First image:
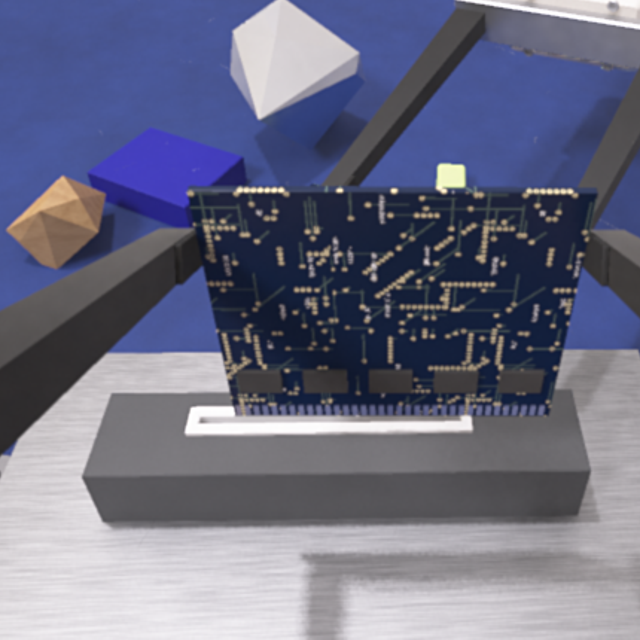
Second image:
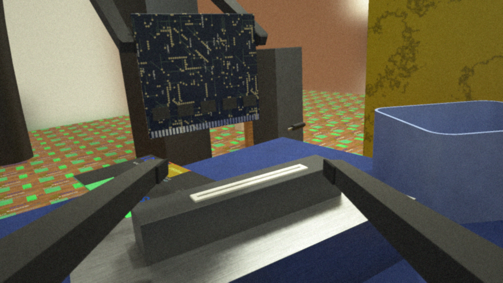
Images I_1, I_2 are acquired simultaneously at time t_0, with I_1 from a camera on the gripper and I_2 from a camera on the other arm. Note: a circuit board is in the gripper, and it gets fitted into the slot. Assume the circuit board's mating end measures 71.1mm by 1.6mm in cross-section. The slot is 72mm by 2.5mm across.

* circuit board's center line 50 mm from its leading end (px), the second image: (200, 41)
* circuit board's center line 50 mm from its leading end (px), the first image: (393, 251)
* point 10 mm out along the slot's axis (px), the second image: (252, 164)
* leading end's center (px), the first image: (392, 413)
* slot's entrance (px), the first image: (330, 417)
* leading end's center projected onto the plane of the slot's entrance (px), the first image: (392, 487)
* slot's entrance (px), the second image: (253, 179)
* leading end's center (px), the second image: (208, 128)
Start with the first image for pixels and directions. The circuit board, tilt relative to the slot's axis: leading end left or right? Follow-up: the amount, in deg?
0.0°
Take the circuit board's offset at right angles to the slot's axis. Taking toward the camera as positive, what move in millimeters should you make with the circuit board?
-21.8 mm
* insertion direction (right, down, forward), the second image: [0.06, 0.96, 0.27]
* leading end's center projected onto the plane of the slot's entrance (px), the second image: (213, 176)
